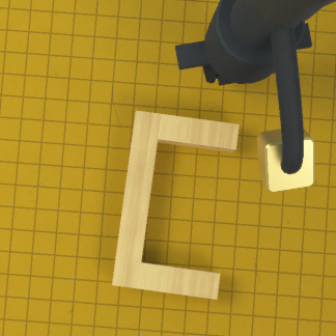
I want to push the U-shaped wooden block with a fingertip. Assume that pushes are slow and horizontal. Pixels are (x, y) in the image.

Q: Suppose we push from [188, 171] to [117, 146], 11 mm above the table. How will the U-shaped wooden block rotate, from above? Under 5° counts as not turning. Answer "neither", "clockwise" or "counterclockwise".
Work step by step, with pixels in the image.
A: In the image, it goes mostly left.
The center of mass is at [160, 202].
The push's line passes above the center of mass.
Pushing left, above the center of mass, turns it counterclockwise.
Answer: counterclockwise
